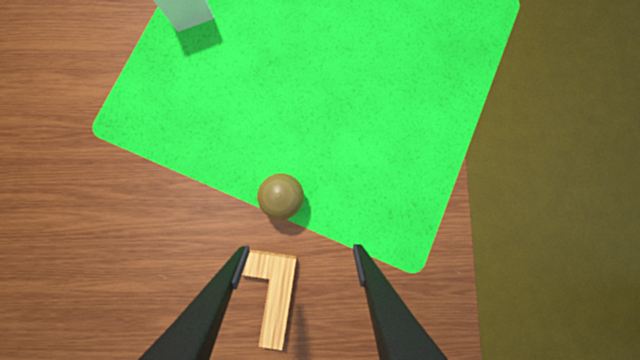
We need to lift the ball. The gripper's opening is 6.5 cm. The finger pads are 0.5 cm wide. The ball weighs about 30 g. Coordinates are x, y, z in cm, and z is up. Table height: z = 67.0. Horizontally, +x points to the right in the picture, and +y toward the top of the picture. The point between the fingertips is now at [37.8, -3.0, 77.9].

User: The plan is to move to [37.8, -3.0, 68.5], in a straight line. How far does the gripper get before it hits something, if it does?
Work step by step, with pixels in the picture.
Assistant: Path of the gripper's tip: [301, 247] to [307, 233]
Height above the table: 10.9 cm to 1.5 cm
Nothing is in the way.
Answer: All the way

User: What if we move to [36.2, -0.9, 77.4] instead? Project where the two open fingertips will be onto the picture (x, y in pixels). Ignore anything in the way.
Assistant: [228, 214] and [327, 212]

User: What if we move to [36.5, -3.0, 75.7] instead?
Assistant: [239, 244] and [330, 242]

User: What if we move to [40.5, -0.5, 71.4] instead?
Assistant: [300, 208] and [372, 207]

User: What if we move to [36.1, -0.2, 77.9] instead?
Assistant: [225, 204] and [326, 202]

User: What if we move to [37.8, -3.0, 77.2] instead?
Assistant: [252, 247] and [351, 245]

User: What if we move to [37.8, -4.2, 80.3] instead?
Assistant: [236, 278] and [359, 275]

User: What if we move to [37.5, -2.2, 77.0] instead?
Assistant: [248, 233] and [346, 232]

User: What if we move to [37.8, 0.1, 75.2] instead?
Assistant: [260, 200] and [347, 198]
